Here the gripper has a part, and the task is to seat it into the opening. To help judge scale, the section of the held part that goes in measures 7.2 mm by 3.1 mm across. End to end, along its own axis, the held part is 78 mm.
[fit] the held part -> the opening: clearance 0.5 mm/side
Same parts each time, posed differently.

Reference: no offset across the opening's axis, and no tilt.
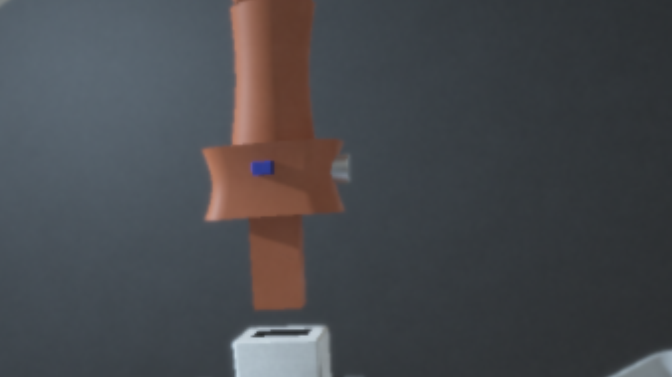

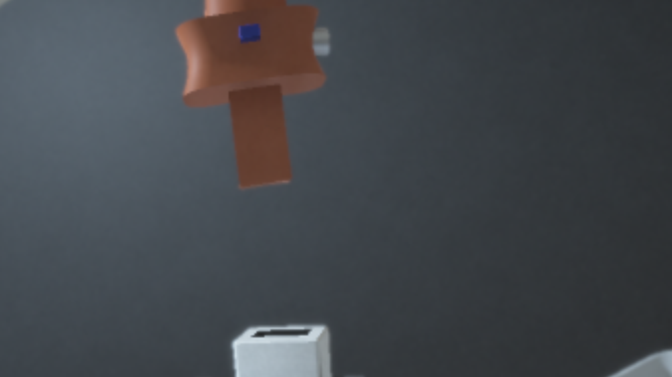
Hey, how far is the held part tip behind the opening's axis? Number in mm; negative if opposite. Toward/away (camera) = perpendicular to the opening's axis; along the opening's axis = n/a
-3.2

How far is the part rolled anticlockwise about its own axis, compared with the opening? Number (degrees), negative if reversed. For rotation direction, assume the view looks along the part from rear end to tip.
16

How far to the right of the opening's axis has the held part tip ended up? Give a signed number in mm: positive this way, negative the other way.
-1.2

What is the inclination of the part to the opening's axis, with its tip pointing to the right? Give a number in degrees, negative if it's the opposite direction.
6

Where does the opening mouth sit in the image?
[281, 332]

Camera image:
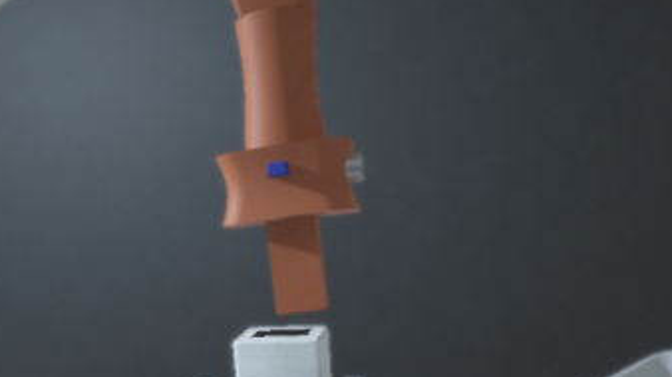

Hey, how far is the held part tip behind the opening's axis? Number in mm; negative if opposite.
-0.8

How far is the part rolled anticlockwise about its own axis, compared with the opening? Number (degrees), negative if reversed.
0

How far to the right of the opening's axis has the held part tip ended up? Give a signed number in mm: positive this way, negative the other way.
3.3

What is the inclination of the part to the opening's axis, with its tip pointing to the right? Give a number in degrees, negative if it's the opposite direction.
4

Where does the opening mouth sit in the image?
[281, 332]

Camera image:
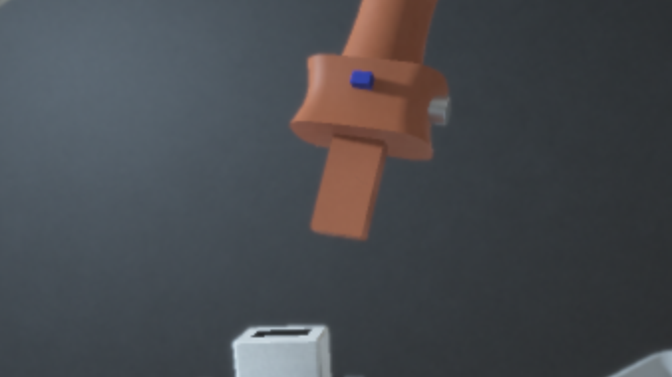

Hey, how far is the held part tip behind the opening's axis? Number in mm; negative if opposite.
-6.7

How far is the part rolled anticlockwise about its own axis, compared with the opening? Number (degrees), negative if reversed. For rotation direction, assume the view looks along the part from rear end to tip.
-9

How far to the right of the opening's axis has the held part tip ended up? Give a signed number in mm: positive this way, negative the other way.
8.6

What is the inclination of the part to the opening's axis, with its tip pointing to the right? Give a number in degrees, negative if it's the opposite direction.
-15

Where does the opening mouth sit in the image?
[281, 332]

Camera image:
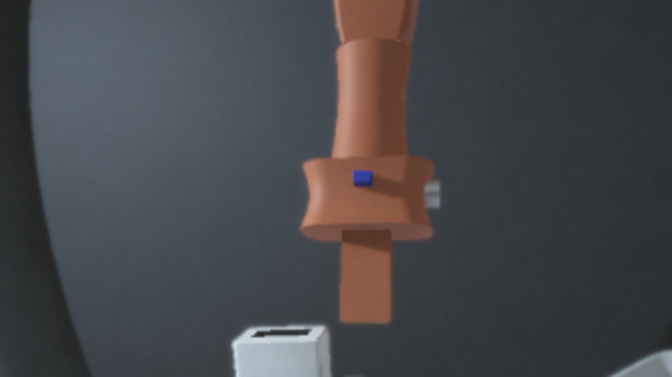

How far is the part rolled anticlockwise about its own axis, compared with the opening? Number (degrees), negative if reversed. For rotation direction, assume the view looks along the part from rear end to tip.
-2

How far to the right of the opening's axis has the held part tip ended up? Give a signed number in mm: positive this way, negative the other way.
12.5

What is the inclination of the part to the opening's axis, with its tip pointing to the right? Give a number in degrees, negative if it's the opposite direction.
-4

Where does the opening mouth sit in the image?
[281, 332]

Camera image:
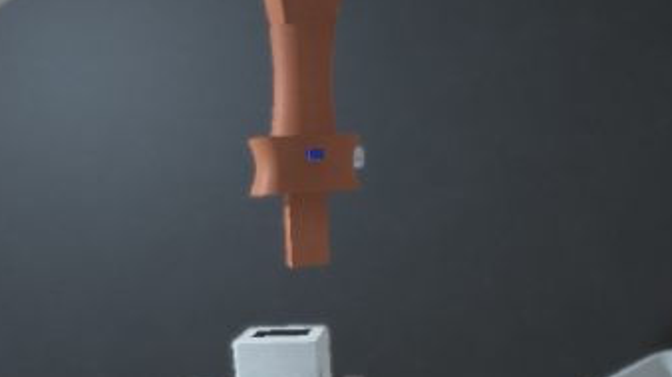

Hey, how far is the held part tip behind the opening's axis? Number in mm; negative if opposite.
26.1

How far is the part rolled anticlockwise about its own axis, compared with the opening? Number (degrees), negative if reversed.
27

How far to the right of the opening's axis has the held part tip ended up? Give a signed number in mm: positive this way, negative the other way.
5.0

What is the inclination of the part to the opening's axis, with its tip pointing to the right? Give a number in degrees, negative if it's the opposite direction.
0

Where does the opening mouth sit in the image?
[281, 332]
